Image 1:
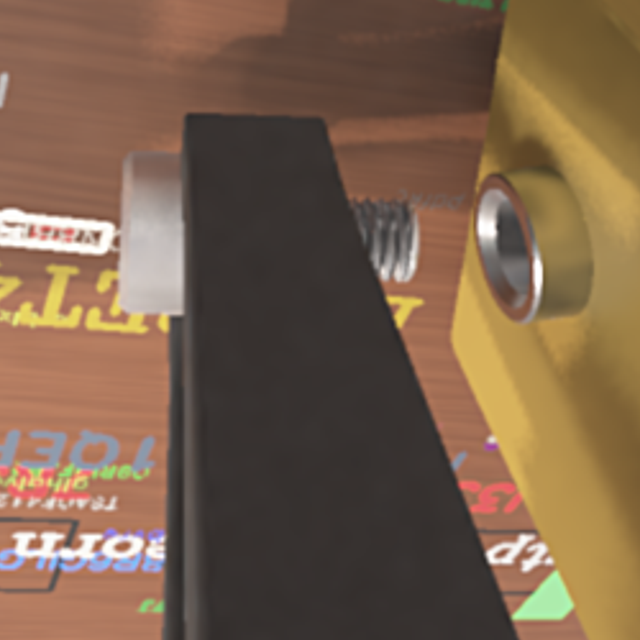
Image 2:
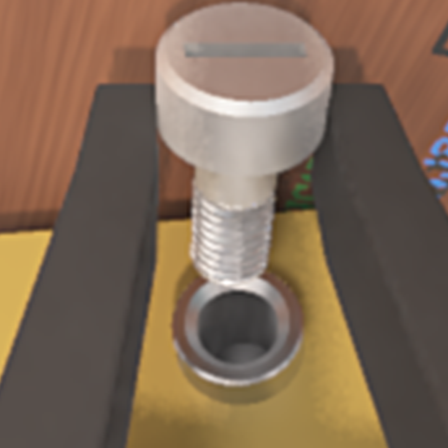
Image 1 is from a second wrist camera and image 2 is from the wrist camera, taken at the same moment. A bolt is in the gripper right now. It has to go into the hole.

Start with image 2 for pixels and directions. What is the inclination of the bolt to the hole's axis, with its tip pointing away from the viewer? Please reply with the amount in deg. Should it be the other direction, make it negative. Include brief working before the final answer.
Tip at (229, 256)
30 mm back along its center line: (240, 111)
If it were straight, that would be at (214, 134)
The difference has a component of 21.7 px away from the viewer
At about 5.78 px/mm, that's 21.7 / 5.78 = 3.8 mm
Its tail end leans asin(3.8 / 30) = 7° that way, so its tip points toward the viewer
Final answer: -7
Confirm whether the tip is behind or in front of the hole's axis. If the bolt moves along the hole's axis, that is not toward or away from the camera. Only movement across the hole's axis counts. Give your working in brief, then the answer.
Image 2: tip at (229, 256), hole at (236, 320)
Image 1: tip at (407, 240), hole at (502, 248)
Let g be the gap along the axis, d the offset away from image 2's camera, and s the offset to the right in image 2
s ≈ 0.1 mm
In image 2 it looks 9.6 mm out along the axis: 0.48 g + 0.88 d = 9.6
In image 1 it looks 12.4 mm out along the axis: 0.93 g + 0.25 d - 0.26 s = 12.4
Solving: g = 12.2 mm, d = 4.2 mm
Final answer: Behind
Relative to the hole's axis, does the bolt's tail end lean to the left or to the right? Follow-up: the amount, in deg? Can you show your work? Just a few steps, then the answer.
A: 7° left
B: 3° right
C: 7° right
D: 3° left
Tip at (229, 256)
30 mm back along its center line: (240, 111)
If it were straight, that would be at (214, 134)
The difference has a component of 29.0 px to the right
At about 7.49 px/mm, that's 29.0 / 7.49 = 3.9 mm
Its tail end leans asin(3.9 / 30) = 7° that way, so its tip points to the left
Final answer: C
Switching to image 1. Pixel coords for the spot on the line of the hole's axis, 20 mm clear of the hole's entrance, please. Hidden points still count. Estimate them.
(362, 269)
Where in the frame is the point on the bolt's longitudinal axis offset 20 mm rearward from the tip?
(267, 235)
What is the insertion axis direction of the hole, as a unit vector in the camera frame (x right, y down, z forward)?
[0.99, -0.14, 0.05]
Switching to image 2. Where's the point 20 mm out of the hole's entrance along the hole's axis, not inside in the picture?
(228, 252)
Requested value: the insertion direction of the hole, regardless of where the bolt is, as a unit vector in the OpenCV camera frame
[0.12, 0.68, 0.72]
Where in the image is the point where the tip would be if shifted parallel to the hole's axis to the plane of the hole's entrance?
(234, 297)
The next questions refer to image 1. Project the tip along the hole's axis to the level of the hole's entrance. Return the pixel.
(490, 227)
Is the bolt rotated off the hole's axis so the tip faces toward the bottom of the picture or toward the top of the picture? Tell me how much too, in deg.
10° down
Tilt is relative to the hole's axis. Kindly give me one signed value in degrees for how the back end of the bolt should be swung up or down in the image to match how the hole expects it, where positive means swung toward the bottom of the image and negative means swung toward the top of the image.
+10°
